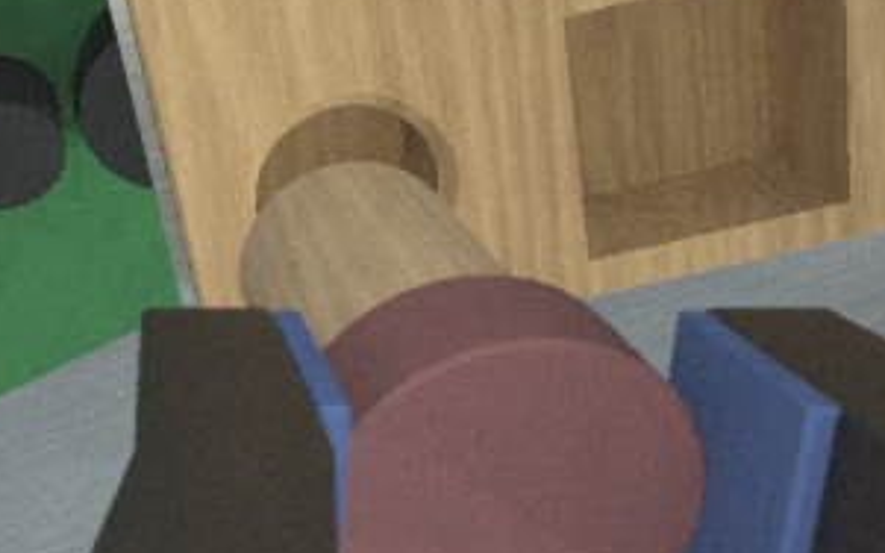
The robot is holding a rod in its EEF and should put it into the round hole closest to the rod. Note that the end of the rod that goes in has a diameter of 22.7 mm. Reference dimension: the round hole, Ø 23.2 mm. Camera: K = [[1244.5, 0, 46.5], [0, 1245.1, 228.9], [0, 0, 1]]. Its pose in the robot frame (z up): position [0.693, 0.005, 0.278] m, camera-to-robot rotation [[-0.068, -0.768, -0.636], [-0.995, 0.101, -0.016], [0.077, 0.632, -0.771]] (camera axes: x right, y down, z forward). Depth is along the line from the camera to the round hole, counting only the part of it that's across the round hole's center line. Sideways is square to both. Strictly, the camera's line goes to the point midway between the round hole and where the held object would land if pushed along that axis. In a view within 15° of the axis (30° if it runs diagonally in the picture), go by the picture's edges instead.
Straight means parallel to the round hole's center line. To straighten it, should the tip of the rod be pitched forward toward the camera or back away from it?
The tip should be pitched back away from the camera.
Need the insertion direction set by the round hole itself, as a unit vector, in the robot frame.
[-0.30, -0.05, -0.95]
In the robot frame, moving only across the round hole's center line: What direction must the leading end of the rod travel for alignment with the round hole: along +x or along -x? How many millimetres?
3.6 mm -x
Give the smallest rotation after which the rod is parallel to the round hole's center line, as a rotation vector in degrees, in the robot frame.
[-2, 1, 1]
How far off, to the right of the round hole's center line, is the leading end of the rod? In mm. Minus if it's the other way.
-4.1
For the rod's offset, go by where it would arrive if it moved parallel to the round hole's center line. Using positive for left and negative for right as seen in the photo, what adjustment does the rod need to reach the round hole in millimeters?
-4.1 mm
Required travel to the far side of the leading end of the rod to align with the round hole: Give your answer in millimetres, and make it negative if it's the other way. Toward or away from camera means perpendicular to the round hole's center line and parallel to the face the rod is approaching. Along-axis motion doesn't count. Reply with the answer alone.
6.5
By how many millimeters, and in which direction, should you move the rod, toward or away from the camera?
6.5 mm away from the camera
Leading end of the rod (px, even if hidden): (342, 256)
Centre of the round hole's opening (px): (350, 197)
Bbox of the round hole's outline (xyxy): [258, 109, 442, 281]
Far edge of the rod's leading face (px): (382, 321)
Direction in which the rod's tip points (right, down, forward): [-0.04, -0.38, 0.92]
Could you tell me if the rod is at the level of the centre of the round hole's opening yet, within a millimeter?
No
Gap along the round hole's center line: 26.2 mm
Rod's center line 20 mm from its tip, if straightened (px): (391, 343)
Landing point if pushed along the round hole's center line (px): (296, 173)
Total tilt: 3°
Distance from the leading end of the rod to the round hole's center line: 7.7 mm
